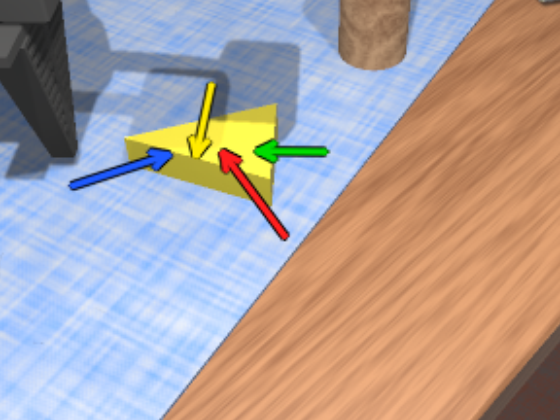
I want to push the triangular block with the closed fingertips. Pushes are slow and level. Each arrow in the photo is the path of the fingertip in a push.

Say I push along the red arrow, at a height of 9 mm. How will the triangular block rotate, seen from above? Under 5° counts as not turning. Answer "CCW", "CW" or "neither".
CCW
